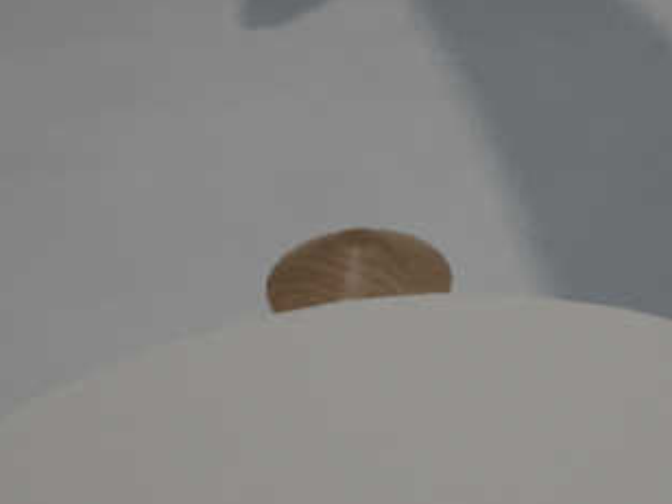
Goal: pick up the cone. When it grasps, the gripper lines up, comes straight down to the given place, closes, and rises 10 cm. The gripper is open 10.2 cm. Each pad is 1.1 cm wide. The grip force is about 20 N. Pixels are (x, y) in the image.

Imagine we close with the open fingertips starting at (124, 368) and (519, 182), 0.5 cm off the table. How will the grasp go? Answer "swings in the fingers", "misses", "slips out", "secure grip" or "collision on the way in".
slips out
